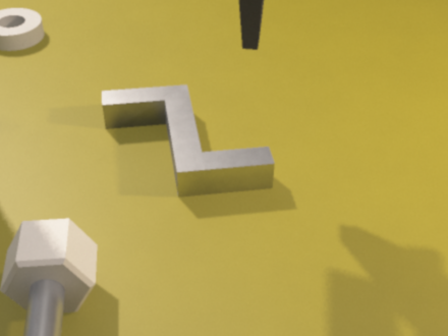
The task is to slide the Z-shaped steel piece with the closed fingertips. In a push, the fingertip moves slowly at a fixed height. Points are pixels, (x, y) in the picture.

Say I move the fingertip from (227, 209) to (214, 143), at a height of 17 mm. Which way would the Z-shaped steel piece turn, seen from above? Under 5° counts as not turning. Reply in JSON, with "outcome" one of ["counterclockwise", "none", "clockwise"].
{"outcome": "counterclockwise"}
